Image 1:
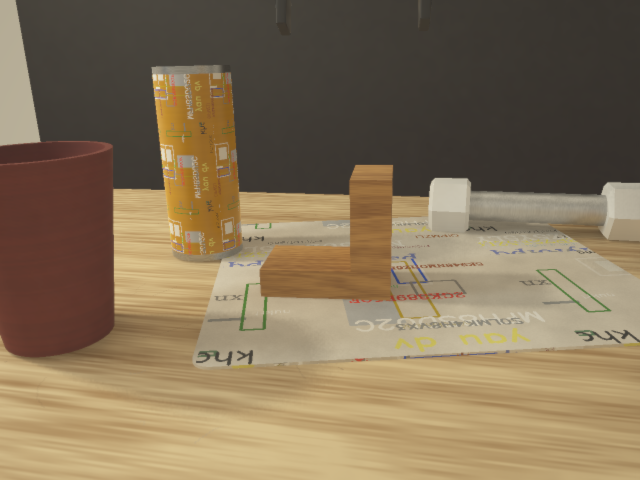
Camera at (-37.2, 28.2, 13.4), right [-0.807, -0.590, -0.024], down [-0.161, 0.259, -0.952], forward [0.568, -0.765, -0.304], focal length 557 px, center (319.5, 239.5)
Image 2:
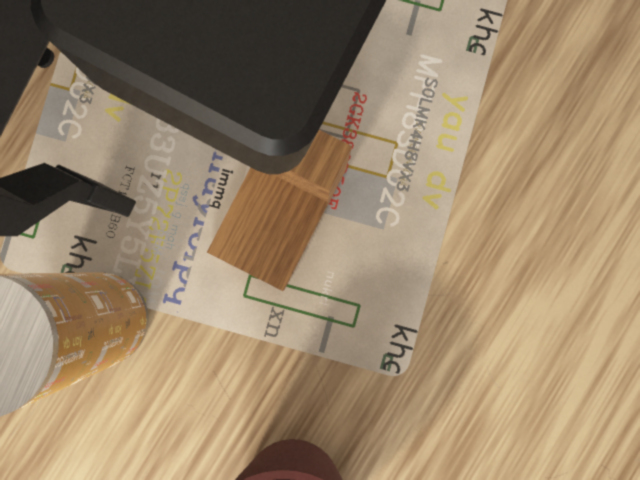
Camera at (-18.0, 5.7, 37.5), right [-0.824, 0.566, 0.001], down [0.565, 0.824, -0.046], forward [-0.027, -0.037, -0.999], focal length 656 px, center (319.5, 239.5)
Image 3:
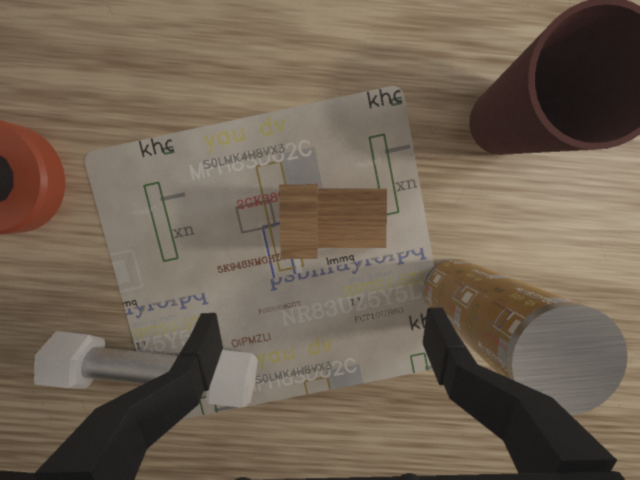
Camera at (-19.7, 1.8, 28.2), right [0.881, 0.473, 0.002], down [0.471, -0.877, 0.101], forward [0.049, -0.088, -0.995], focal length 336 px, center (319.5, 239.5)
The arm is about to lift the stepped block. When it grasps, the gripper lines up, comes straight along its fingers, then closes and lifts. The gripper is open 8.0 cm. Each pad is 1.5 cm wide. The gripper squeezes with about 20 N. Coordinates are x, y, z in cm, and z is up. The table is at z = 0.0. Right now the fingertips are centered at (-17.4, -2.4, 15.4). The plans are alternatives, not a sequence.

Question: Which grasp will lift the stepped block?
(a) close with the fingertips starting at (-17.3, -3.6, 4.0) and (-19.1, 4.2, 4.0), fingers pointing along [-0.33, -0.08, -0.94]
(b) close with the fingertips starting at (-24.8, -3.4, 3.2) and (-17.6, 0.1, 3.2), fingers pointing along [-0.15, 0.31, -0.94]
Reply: (b)

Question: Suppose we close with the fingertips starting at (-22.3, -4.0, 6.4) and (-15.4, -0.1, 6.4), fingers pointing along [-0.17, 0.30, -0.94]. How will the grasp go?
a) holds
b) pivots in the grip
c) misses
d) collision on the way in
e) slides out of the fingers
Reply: a

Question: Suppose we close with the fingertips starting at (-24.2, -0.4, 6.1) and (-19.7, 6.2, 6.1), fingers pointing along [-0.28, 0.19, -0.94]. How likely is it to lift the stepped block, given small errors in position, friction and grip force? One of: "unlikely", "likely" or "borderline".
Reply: borderline
